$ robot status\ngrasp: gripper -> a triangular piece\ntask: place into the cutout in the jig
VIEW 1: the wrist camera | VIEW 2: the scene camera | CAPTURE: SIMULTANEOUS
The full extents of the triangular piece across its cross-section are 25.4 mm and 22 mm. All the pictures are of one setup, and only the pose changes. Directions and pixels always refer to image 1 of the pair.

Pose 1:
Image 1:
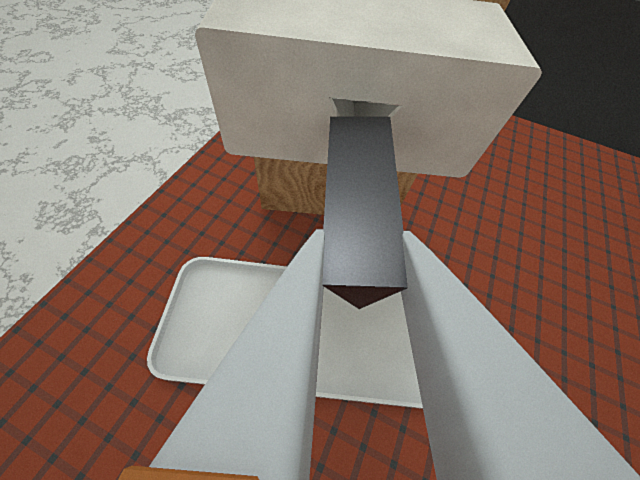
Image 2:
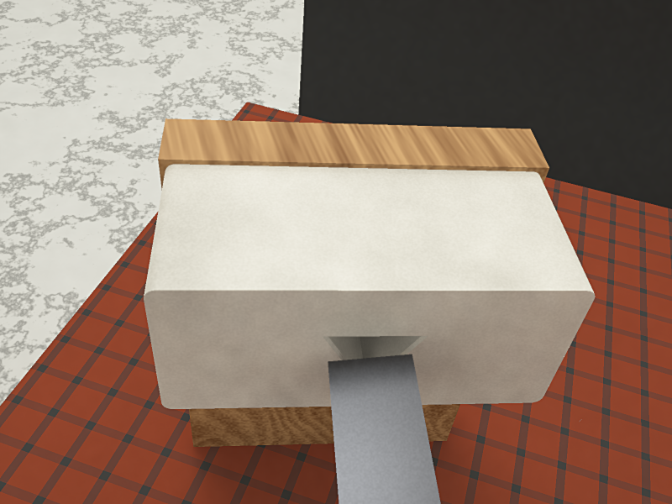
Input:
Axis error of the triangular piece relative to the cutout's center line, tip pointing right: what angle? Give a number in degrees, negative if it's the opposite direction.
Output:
0

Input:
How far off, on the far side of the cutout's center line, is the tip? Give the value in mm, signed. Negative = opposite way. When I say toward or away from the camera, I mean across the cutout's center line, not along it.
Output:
1.8

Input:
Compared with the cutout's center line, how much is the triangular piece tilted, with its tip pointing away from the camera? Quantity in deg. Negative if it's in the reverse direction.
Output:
0

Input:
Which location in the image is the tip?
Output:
(358, 131)

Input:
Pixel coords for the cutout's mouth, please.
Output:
(361, 120)

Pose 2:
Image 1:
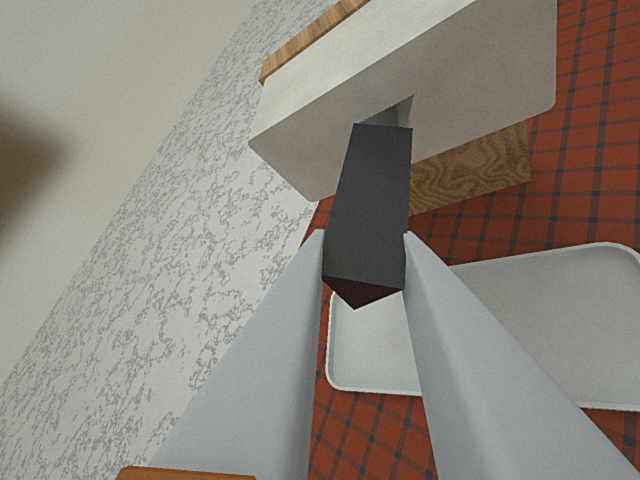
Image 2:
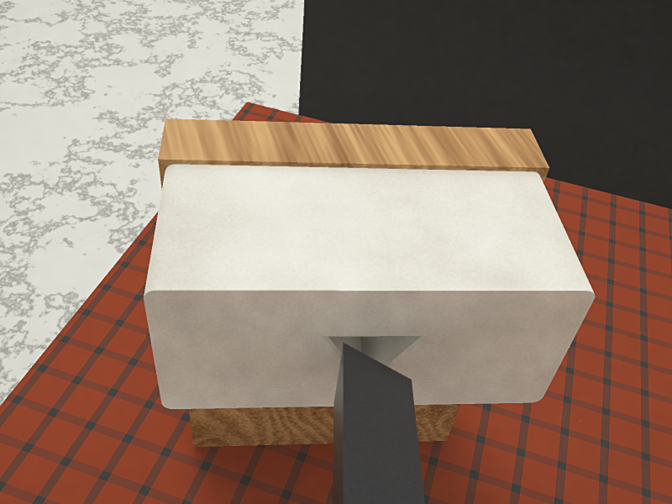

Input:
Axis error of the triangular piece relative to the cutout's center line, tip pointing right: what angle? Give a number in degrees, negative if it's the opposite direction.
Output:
8

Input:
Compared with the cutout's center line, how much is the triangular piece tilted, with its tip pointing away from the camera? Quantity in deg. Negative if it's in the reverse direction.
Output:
6

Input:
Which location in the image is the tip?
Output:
(380, 140)

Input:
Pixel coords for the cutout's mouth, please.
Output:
(389, 126)

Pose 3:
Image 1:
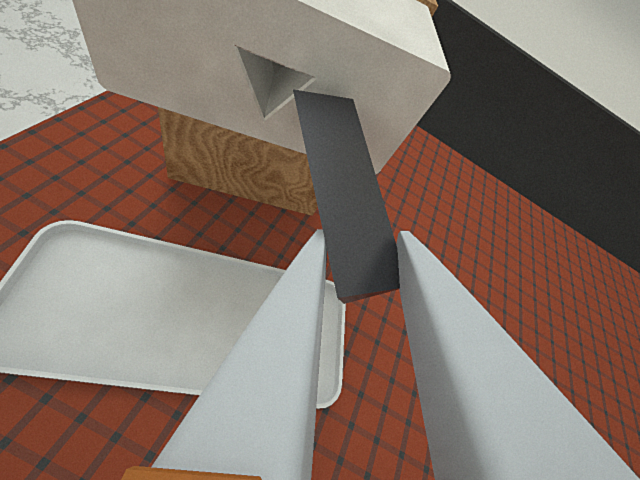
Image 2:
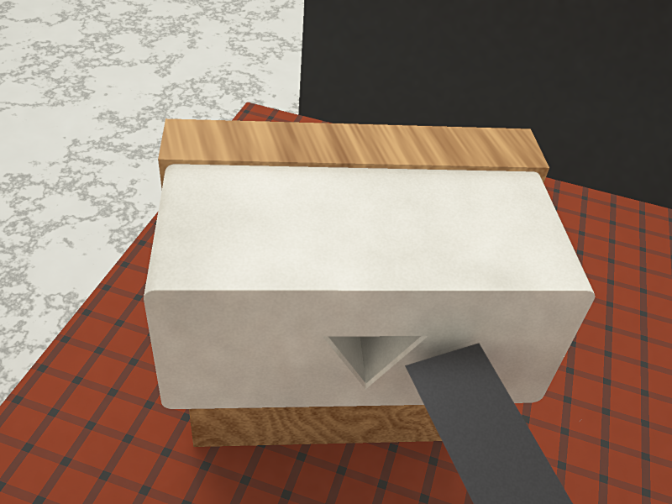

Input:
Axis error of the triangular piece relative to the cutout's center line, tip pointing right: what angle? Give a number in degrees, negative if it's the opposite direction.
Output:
-17

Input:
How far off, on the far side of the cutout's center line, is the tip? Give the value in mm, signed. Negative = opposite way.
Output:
2.2

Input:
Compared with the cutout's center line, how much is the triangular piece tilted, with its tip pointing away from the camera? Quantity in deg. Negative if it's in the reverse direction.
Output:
-9

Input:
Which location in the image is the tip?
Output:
(317, 108)

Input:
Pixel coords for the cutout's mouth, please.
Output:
(271, 84)

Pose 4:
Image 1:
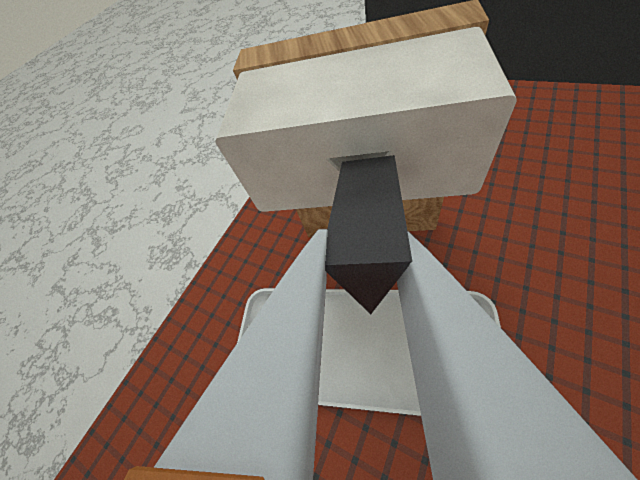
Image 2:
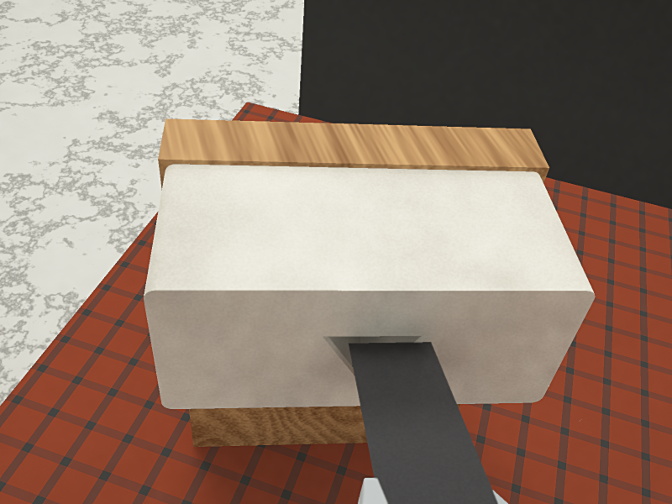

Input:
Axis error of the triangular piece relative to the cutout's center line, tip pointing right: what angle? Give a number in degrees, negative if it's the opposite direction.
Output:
2

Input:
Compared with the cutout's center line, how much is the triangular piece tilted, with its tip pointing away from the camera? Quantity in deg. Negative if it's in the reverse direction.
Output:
22

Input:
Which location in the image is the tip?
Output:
(369, 172)

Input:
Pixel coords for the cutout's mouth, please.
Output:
(359, 168)

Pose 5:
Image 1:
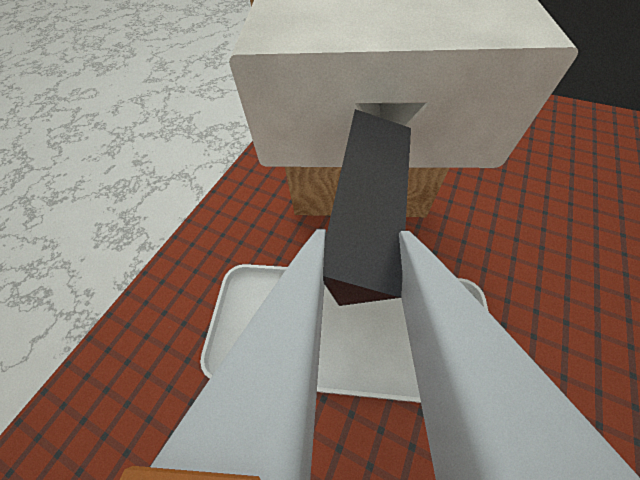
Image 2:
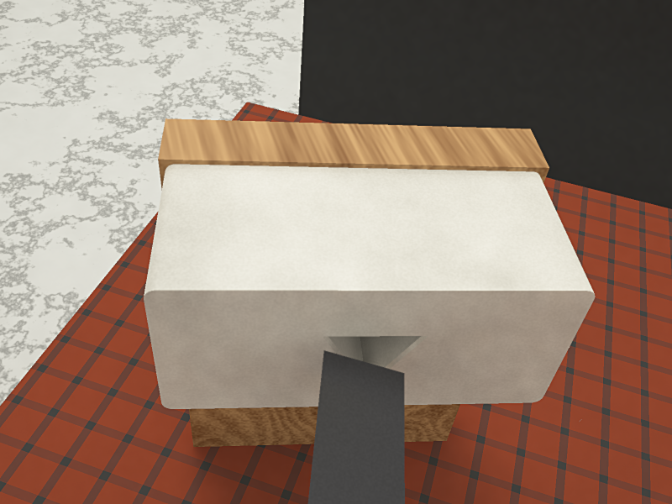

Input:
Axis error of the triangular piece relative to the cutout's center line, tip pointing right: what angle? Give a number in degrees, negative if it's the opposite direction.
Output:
8

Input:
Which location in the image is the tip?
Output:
(376, 132)

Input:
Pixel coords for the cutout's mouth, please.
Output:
(388, 121)
